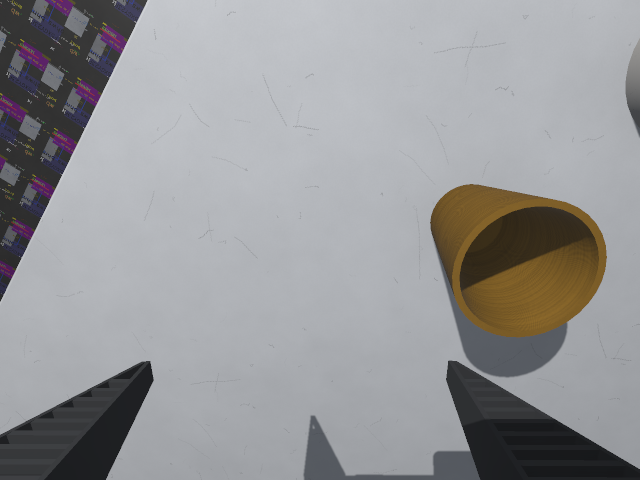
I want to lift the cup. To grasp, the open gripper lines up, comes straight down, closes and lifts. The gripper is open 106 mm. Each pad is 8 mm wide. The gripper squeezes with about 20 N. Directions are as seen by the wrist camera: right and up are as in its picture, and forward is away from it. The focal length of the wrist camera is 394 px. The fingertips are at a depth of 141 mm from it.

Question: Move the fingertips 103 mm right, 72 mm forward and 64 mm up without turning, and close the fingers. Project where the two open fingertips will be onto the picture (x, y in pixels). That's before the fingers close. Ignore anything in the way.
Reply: [398, 209] and [595, 208]

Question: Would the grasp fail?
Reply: No
